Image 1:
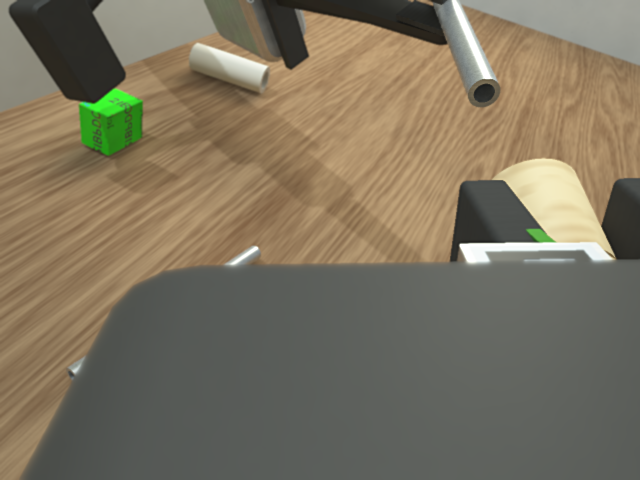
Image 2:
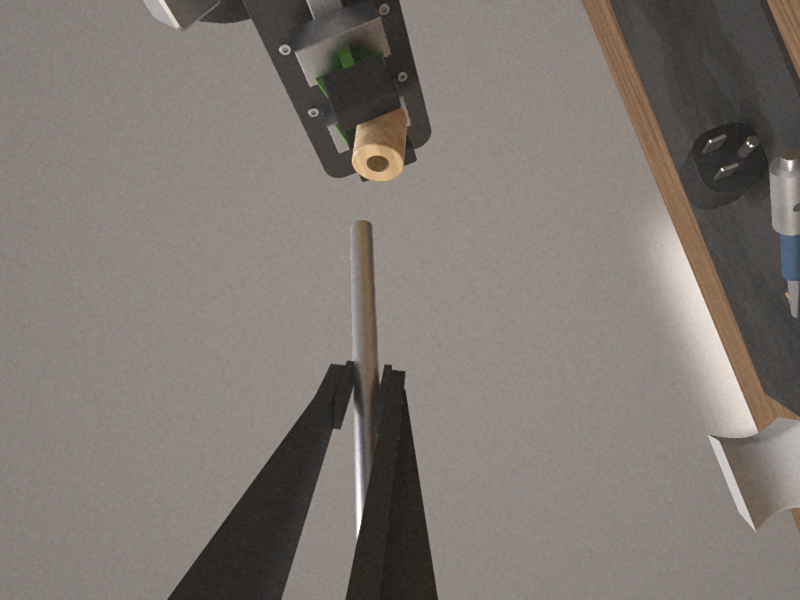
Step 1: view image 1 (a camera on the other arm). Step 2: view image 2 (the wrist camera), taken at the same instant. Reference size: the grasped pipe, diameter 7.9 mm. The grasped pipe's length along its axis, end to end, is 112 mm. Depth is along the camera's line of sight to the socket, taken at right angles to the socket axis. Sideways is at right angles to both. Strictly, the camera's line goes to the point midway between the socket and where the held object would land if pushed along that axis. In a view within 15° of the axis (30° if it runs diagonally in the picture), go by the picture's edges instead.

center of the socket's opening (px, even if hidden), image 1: (527, 192)
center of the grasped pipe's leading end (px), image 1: (484, 93)
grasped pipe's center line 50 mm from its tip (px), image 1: (451, 16)
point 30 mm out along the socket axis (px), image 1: (495, 107)
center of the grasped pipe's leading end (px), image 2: (361, 226)
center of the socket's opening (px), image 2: (377, 163)
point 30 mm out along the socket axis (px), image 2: (370, 225)
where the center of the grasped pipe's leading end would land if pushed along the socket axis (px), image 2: (369, 159)
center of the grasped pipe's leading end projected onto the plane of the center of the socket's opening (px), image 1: (517, 184)
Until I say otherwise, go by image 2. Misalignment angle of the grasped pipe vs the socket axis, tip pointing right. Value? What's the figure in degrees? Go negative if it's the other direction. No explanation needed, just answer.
-7
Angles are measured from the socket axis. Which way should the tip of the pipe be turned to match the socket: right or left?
Right
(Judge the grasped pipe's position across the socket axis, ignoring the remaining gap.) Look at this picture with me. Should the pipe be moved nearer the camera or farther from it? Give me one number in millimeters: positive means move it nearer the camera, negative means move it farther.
-1.9 mm
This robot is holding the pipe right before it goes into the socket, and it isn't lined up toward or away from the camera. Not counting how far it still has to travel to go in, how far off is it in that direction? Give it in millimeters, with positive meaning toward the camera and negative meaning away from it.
+1.9 mm
